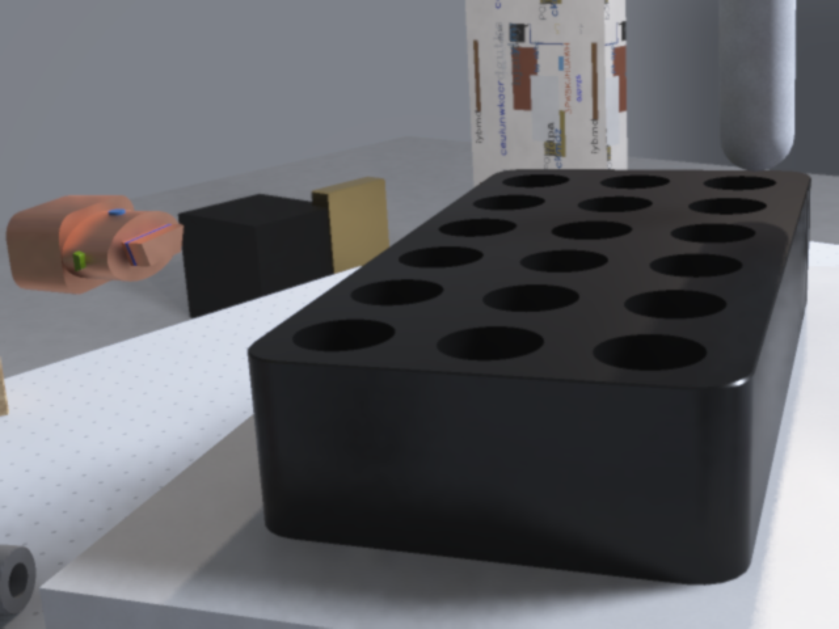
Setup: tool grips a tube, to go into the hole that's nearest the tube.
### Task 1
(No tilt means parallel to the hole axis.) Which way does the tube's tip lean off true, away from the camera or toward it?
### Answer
Toward

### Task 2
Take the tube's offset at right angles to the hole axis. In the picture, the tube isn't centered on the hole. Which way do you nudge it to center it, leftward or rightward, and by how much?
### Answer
Leftward, 6 mm

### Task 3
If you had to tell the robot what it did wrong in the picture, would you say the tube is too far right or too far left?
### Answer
I'd say it's too far right.

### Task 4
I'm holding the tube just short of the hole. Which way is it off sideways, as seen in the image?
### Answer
Right.

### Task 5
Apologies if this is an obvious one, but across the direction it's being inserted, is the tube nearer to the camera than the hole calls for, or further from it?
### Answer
nearer

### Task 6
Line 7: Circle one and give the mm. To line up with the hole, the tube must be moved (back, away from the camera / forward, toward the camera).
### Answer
Back, away from the camera, 4 mm
